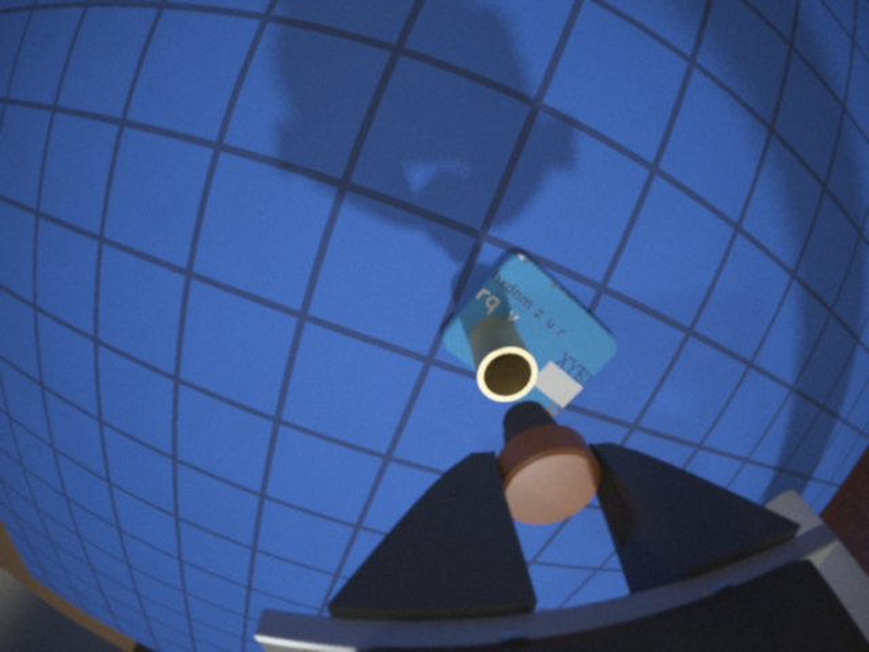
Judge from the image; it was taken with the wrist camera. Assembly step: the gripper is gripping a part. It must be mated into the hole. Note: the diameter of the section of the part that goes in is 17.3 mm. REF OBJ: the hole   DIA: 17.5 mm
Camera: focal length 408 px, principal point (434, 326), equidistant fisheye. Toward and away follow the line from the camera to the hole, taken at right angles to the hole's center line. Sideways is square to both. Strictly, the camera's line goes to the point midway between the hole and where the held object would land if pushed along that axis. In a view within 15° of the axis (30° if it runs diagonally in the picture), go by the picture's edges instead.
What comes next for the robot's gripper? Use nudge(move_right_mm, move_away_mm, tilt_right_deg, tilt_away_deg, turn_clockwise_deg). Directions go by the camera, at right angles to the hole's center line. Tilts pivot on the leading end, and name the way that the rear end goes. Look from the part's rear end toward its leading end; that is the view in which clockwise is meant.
nudge(0.0, 0.1, 0, 0, 0)
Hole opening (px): (507, 375)
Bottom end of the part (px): (525, 419)
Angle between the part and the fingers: 0°
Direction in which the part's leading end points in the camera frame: [-0.03, -0.36, 0.93]
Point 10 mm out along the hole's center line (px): (513, 389)
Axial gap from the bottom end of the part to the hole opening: 27.8 mm
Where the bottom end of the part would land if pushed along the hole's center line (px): (507, 375)
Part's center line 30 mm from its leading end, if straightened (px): (552, 491)
